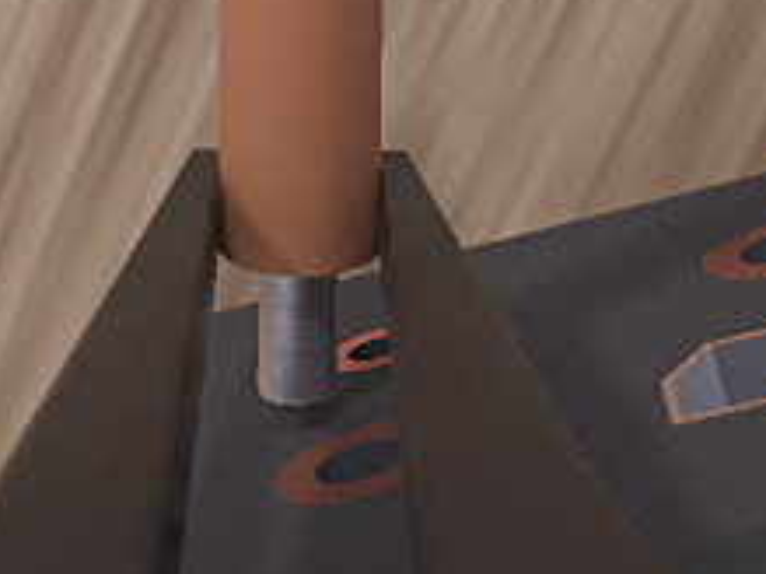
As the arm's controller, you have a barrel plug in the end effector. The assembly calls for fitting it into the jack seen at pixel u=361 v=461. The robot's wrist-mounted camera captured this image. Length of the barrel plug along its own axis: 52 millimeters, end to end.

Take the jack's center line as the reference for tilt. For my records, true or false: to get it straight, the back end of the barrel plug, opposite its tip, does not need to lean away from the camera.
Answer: False
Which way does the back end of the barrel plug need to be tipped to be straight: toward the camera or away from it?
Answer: The back end needs to be tipped away from the camera.
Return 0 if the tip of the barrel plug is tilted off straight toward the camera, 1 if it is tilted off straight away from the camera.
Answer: 1
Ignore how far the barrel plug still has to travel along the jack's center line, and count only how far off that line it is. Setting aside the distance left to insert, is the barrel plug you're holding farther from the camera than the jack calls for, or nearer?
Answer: Farther
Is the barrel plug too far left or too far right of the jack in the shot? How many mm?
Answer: Left, 2.8 mm
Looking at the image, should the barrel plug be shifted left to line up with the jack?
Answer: No
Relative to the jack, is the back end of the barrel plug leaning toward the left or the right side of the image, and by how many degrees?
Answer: Toward the right side, 16 degrees
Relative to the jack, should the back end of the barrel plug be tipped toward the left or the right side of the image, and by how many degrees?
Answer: Toward the left side, 16 degrees
